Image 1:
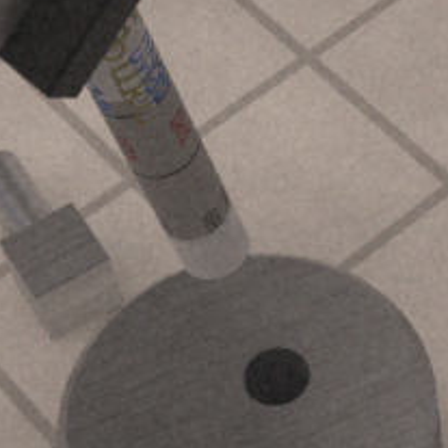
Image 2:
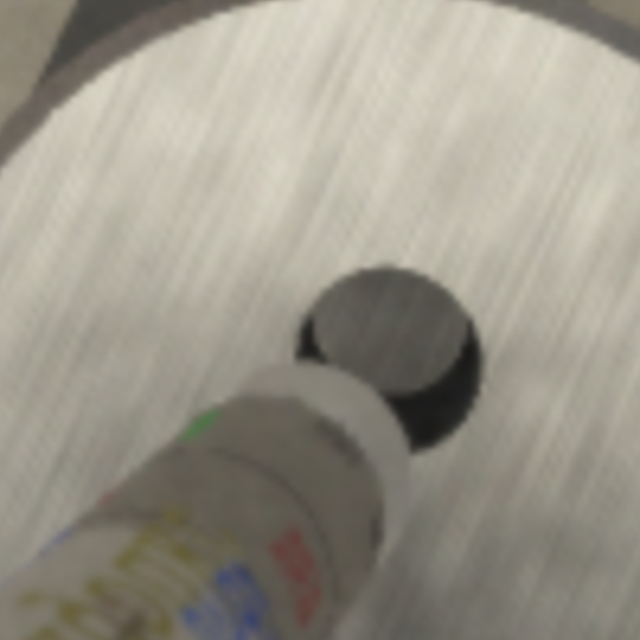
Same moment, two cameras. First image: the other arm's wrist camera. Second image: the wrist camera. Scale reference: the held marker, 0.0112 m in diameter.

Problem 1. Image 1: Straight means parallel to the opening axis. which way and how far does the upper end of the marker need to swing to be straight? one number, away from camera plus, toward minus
-4°
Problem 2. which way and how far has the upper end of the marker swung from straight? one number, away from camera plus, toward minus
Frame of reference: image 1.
+4°
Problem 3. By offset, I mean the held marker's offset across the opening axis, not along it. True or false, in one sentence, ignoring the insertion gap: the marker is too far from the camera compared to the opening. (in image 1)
True, it is too far from the camera.
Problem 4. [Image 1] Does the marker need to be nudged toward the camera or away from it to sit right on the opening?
Toward it
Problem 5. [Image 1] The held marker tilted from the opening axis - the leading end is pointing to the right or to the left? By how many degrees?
8 deg right
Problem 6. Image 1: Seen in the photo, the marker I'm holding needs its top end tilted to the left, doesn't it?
No
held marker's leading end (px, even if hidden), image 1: (217, 253)
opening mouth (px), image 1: (276, 376)
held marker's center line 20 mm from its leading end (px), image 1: (178, 177)
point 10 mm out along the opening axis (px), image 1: (269, 346)
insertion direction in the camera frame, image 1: [0.07, 0.59, 0.80]
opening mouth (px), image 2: (389, 360)
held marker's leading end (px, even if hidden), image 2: (308, 467)
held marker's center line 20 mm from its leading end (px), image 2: (238, 545)
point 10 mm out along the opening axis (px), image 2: (389, 373)
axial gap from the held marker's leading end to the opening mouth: 37.3 mm
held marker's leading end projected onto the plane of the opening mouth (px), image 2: (322, 403)
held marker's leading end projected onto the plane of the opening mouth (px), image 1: (248, 374)
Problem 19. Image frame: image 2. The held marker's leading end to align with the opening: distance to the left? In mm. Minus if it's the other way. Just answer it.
-4.2
